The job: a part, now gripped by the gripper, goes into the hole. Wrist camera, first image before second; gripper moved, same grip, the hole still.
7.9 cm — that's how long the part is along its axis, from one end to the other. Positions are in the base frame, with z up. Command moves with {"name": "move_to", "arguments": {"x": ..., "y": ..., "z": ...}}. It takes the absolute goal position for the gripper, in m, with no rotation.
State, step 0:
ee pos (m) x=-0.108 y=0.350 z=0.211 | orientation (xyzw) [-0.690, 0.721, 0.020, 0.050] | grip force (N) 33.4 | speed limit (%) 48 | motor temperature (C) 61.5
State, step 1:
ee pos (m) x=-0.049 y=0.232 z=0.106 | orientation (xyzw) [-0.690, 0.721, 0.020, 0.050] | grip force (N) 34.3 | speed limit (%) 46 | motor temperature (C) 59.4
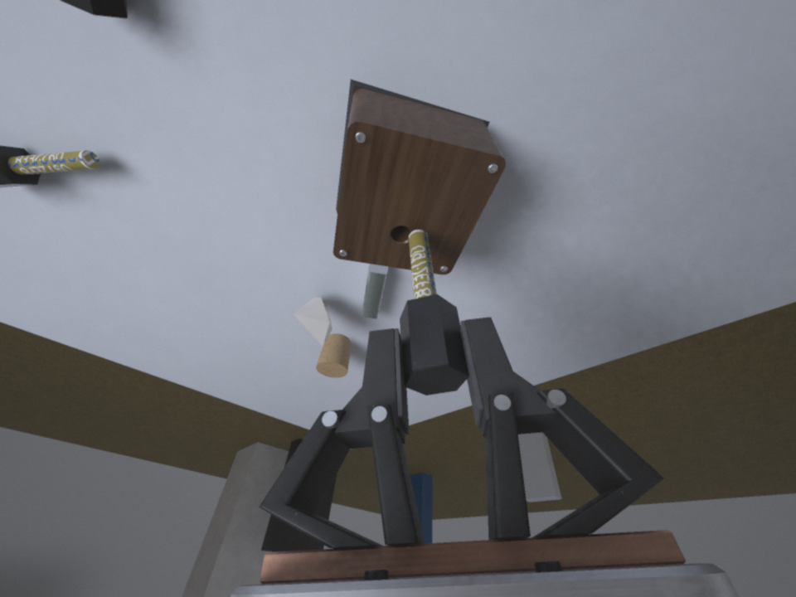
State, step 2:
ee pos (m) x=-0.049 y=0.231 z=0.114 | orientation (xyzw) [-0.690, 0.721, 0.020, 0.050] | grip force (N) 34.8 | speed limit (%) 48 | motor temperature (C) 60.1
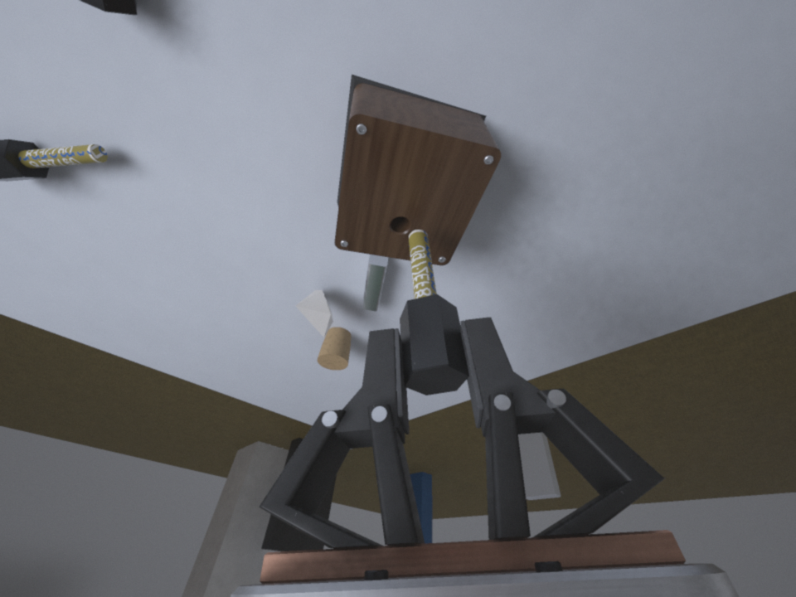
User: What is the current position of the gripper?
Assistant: x=-0.049 y=0.231 z=0.114

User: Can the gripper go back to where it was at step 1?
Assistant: {"name": "move_to", "arguments": {"x": -0.049, "y": 0.232, "z": 0.106}}
